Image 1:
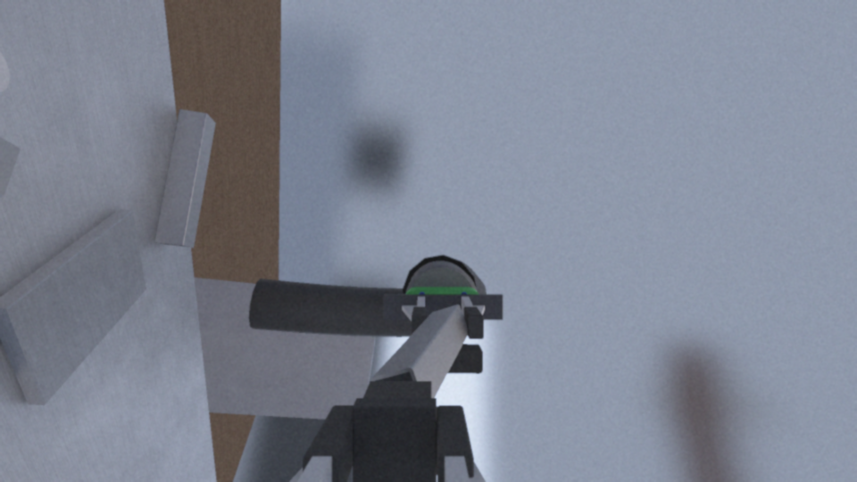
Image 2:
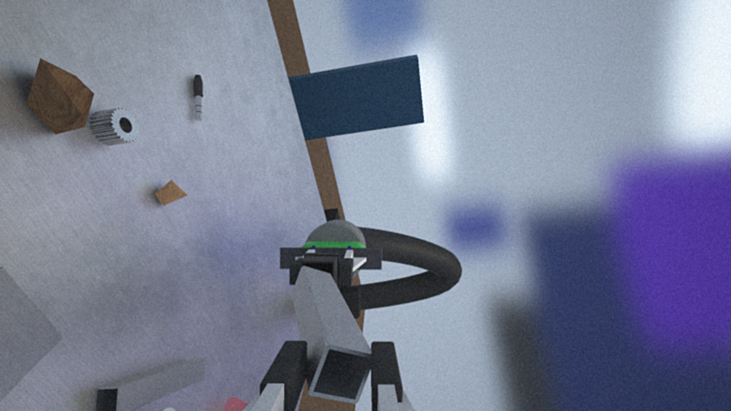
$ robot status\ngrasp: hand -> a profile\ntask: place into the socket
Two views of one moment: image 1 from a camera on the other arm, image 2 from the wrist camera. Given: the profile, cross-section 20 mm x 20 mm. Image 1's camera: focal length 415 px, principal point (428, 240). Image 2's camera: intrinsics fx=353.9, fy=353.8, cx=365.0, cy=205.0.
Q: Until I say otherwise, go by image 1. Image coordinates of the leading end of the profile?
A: (398, 395)
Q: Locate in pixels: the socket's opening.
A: (400, 411)
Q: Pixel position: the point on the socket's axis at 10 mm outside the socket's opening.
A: (402, 401)
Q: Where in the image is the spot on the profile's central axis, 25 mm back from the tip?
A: (416, 370)
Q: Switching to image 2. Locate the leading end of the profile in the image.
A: (311, 284)
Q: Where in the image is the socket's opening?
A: (317, 278)
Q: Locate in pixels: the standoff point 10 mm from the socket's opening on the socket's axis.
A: (315, 281)
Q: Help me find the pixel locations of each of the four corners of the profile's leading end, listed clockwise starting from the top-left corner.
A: (302, 265), (331, 274), (320, 302), (291, 294)
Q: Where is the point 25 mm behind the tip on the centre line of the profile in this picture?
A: (316, 298)
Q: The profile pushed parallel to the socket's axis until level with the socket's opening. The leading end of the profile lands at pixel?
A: (314, 279)
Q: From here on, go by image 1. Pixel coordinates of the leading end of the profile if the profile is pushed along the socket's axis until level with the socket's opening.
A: (396, 408)
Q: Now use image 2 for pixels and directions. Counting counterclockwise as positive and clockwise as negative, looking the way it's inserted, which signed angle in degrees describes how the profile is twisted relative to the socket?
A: -20°
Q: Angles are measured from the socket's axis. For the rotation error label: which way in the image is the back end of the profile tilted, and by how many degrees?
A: Right, 15°
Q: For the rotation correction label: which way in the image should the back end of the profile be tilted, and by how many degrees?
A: Left, 15°
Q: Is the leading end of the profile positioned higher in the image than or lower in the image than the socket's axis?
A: lower
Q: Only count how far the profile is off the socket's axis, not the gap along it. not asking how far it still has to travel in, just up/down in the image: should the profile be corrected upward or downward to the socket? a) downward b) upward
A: b
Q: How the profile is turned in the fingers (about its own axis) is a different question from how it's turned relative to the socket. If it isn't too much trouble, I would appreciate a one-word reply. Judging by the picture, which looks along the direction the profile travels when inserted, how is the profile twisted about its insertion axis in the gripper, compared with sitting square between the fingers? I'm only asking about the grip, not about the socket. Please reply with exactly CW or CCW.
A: CW
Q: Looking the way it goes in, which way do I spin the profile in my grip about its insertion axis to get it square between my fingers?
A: Counterclockwise
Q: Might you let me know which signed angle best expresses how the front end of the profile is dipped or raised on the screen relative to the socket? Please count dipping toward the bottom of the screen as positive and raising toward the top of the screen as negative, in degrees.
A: -6°
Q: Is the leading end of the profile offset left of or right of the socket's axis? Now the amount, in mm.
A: 2 mm left
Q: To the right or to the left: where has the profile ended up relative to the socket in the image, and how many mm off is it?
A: To the left, 2 mm
